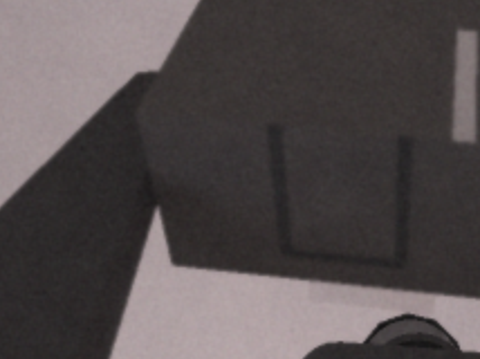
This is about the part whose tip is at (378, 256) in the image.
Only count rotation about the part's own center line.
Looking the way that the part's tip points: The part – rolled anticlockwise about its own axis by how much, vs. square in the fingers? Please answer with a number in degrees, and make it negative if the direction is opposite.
-7
